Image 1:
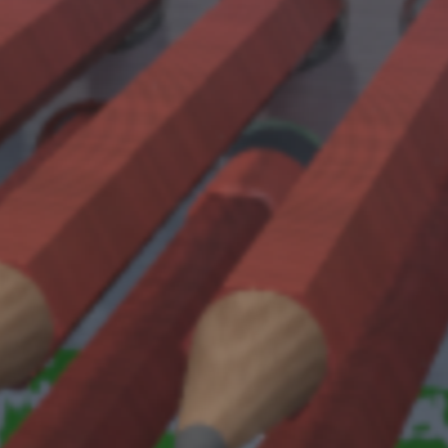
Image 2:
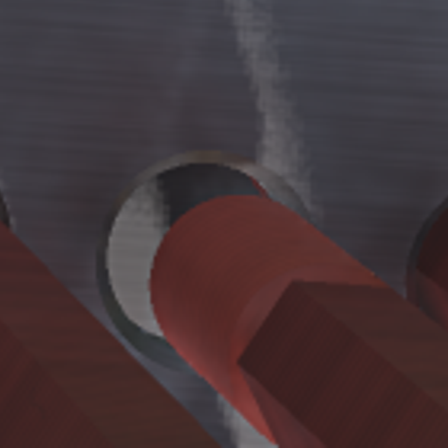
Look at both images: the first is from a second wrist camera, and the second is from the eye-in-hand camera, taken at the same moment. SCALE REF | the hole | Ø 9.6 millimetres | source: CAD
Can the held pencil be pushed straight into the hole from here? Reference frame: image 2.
Yes. It's lined up and straight, so guide it straight in.
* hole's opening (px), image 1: (276, 181)
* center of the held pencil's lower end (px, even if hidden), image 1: (267, 196)
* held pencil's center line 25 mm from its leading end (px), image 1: (201, 285)
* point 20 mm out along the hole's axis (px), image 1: (225, 249)
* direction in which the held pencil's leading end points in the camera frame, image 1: [-0.02, -0.32, 0.95]
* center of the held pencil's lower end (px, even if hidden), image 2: (233, 279)
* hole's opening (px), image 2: (208, 263)
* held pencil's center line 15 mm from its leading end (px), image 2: (352, 384)
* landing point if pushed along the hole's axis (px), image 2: (208, 257)
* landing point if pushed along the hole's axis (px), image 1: (276, 184)
